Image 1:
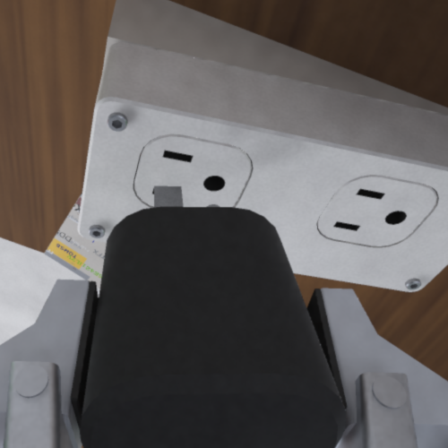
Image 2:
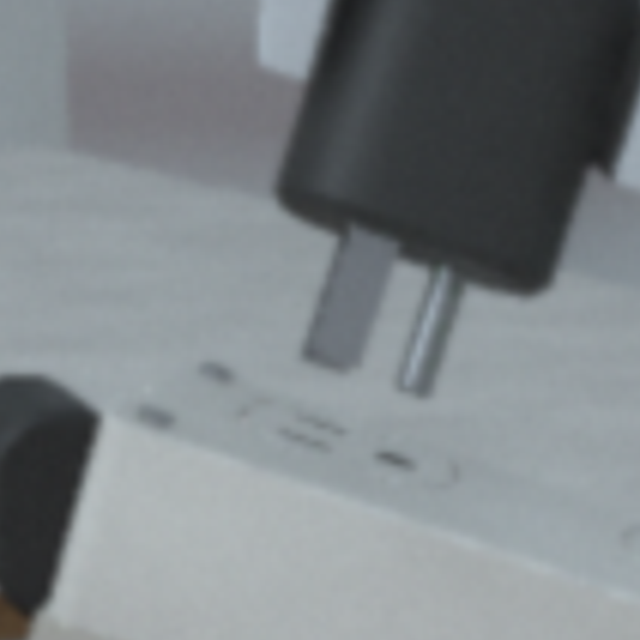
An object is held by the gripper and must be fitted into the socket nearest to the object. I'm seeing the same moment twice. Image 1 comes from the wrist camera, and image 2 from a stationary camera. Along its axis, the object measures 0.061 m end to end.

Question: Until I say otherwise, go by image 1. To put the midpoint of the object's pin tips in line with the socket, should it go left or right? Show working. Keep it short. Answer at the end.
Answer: Tip at (188, 211), socket at (191, 179)
Gap along the axis ≈ 9.1 mm
Pushed straight in, it lands at (188, 185)
Its miss has a component of 3.5 px left
Scale that way ≈ 3.97 px/mm
Offset = 3.5 / 3.97 = 0.9 mm
=> right
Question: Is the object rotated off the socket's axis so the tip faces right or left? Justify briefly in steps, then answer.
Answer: Tip at (188, 211)
50 mm back along its center line: (207, 382)
If it were straight, that would be at (188, 423)
The difference has a component of 18.3 px right
At about 6.16 px/mm, that's 18.3 / 6.16 = 3.0 mm
Its rear end leans asin(3.0 / 50) = 3° that way, so its tip points left
=> left
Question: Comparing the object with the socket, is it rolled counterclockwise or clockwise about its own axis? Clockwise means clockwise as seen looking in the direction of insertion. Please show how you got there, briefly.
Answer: Across its tip, its midline runs from (154, 211) to (222, 211)
Matched to the socket, that would run from (155, 205) to (220, 217)
So it's rolled about 12° counterclockwise
=> counterclockwise
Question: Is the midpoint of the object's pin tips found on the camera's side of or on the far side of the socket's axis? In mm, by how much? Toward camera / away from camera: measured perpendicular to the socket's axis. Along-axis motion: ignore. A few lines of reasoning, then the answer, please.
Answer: Image 1: tip at (188, 211), socket at (191, 179)
Image 2: tip at (367, 378), socket at (351, 444)
Let g be the gap along the axis, d the offset away from image 1's camera, and s the offset to the right in image 1
s ≈ -0.9 mm
In image 1 it looks 7.7 mm out along the axis: 0.68 g + 0.74 d = 7.7
In image 2 it looks 8.5 mm out along the axis: 0.98 g - 0.2 d + 0.03 s = 8.5
Solving: g = 9.1 mm, d = 2.0 mm
=> far side, 2.0 mm
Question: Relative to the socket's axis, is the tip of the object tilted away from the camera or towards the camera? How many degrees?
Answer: away, 14 degrees
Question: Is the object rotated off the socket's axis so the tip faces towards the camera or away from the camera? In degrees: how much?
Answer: away, 14 degrees
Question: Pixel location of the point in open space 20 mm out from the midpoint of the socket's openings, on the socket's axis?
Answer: (192, 240)
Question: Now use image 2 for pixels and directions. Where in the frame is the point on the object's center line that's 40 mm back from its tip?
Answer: (466, 75)
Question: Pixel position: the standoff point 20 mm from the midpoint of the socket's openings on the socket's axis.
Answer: (397, 295)
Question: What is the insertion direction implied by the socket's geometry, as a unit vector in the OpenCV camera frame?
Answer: [-0.32, 0.91, 0.27]
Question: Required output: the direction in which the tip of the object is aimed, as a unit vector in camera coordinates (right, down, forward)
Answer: [-0.31, 0.95, 0.01]
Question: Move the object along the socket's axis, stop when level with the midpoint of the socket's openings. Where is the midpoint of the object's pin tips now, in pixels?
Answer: (346, 447)
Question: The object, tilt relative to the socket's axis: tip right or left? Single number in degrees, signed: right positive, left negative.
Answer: -1
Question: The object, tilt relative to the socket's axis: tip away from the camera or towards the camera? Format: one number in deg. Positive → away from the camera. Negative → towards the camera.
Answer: -15
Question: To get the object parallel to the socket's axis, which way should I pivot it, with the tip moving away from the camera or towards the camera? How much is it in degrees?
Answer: away, 15 degrees
